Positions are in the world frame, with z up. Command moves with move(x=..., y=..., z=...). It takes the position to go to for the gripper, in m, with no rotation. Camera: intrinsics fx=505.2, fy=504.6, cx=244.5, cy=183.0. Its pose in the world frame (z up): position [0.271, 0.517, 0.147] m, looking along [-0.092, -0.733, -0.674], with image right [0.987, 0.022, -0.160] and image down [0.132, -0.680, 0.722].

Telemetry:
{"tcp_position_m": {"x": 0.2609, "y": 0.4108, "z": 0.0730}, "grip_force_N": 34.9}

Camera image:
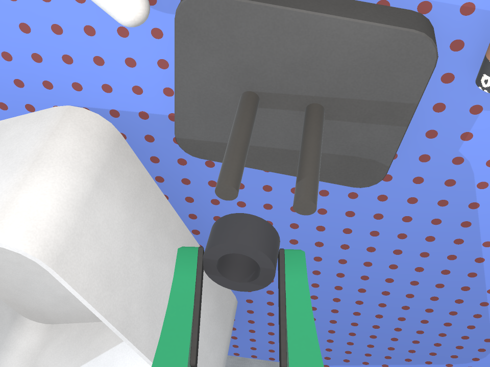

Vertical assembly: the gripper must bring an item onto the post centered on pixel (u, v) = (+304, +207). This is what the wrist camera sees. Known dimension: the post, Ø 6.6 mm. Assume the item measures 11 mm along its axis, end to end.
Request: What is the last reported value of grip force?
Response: 34.9 N
